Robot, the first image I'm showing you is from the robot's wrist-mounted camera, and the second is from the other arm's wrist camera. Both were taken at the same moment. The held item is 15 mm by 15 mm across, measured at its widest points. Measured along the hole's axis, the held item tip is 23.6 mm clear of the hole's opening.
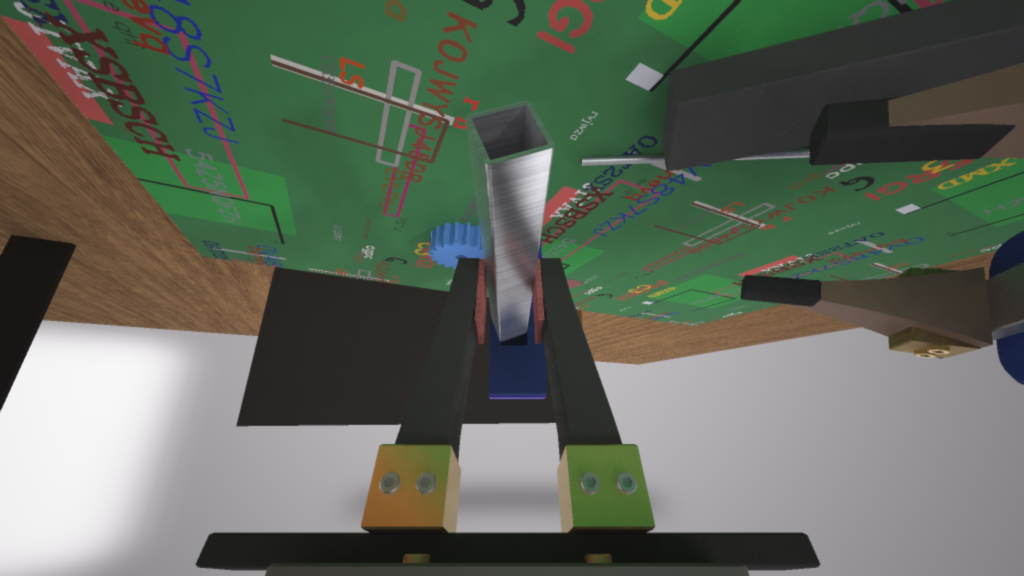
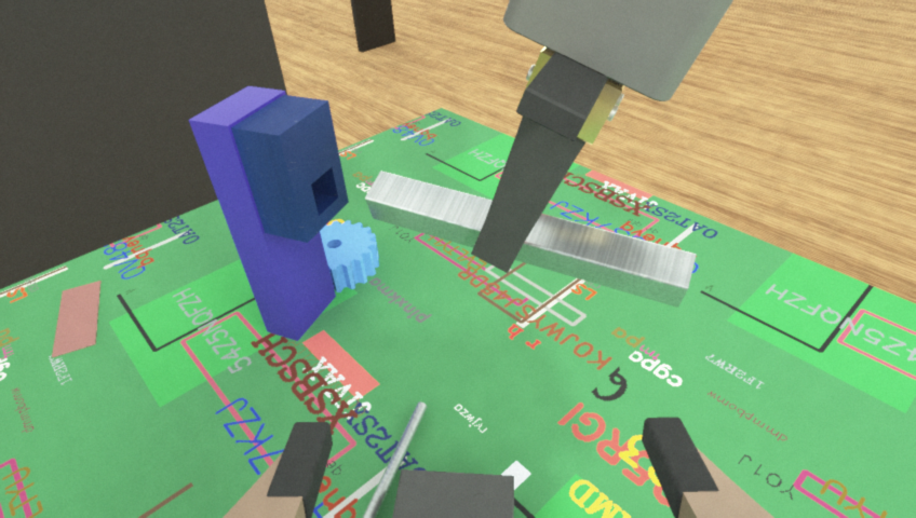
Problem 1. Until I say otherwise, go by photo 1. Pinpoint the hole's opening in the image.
(514, 332)
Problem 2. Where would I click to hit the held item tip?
(509, 324)
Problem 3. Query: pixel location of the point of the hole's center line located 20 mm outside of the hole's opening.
(514, 324)
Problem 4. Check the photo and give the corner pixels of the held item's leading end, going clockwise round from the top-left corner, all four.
(490, 316), (517, 307), (527, 332), (500, 342)
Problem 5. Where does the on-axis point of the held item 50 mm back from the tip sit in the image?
(509, 282)
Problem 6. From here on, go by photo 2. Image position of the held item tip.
(377, 195)
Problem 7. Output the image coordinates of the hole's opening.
(325, 191)
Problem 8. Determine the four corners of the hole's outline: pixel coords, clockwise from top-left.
(311, 184), (331, 166), (338, 197), (318, 216)
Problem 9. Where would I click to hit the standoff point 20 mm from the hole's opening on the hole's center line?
(366, 199)
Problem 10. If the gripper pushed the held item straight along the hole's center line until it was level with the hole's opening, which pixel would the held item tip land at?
(328, 185)
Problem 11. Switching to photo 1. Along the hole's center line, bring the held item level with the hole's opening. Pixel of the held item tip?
(509, 333)
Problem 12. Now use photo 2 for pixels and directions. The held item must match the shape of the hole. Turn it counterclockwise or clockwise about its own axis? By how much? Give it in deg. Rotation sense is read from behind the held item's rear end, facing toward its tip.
clockwise, 20 deg
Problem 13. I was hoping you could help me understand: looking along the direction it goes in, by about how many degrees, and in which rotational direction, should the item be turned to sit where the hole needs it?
20° clockwise
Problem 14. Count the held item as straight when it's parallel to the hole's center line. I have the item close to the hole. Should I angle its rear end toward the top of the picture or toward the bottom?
Top
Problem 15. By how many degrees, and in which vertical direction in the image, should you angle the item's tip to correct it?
4° down
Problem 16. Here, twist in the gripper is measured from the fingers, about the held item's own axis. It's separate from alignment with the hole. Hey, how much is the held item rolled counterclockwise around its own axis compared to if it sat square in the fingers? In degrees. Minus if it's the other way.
20
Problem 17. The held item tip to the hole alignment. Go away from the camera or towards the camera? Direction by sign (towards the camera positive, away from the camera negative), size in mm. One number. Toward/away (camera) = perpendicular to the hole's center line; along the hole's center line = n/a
1.9
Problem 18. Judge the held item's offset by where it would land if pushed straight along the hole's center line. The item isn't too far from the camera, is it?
Yes, it is.
